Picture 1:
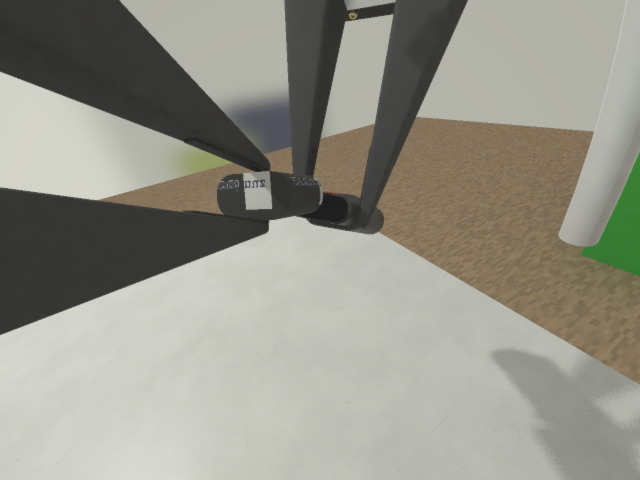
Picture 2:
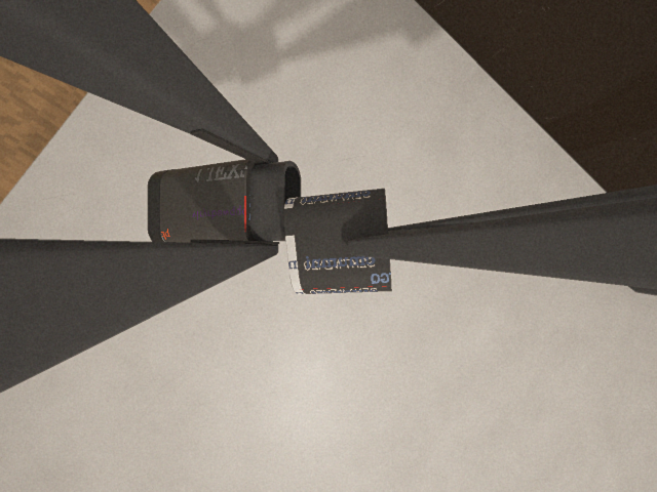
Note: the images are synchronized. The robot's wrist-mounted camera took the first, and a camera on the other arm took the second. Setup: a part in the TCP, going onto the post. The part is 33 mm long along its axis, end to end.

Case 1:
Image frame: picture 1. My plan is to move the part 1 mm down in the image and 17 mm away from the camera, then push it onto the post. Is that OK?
Not yet. That move goes the wrong way. Tilt the part's tail end 9° up in the image and 5° away from the camera, pivoting on its leading end. Turn it 9° clockwise, as seen from its tail end. Move the part 1 mm down in the image and 17 mm towards the camera. Then guide it straight on.
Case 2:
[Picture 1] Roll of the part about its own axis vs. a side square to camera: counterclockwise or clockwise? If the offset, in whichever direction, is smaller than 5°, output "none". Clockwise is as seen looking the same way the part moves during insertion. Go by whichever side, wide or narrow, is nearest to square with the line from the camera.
none
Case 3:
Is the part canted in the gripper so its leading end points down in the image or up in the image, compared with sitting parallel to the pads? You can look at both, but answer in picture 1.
up
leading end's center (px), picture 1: [290, 195]
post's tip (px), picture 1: [322, 206]
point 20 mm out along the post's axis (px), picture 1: [303, 201]
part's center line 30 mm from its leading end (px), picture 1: [256, 196]
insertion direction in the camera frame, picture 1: [0.41, 0.01, 0.91]
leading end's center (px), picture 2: [294, 246]
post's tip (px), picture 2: [293, 201]
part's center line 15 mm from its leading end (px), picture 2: [335, 243]
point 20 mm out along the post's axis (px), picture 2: [343, 198]
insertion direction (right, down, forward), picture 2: [-0.93, 0.00, 0.37]
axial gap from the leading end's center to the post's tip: 3 mm
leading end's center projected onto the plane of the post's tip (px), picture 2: [288, 246]
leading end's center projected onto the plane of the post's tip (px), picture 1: [293, 196]
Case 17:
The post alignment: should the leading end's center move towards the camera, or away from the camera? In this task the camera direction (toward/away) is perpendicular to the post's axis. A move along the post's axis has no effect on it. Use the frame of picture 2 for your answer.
away
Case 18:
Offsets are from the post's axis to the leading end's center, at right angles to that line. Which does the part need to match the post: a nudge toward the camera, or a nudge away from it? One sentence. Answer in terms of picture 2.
It needs a nudge away from the camera.
